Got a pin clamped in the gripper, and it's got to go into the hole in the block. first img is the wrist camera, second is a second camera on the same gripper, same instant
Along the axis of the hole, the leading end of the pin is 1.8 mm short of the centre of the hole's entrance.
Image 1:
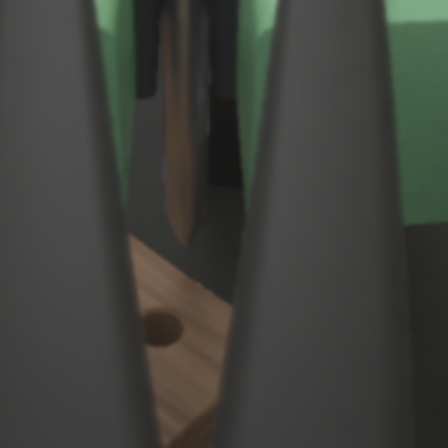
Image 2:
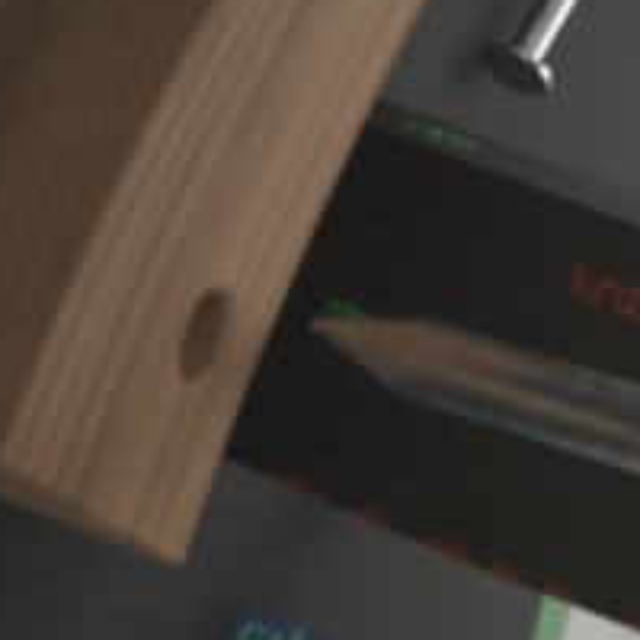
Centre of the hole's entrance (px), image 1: [160, 327]
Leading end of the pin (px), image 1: [185, 248]
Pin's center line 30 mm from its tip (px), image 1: [185, 81]
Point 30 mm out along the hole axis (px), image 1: [154, 163]
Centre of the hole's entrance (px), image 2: [207, 338]
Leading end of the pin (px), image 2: [313, 323]
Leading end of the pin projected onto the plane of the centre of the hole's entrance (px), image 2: [290, 315]
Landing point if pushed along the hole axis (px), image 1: [185, 256]

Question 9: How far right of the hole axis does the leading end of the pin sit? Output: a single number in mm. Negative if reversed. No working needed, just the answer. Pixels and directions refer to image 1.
4

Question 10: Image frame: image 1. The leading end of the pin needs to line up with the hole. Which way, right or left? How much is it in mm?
Left, 4 mm

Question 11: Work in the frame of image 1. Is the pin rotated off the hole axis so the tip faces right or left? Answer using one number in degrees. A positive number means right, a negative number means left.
0

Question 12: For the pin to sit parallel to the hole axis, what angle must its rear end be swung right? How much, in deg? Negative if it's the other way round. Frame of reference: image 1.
0

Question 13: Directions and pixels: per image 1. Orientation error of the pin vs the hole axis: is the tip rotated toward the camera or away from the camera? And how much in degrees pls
Away, 1°

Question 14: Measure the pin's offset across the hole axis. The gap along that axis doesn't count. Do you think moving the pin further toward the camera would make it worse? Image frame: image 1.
No

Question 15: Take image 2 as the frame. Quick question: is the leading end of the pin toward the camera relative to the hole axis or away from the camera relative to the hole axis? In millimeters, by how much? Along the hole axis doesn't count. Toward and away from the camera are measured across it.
Away, 12 mm
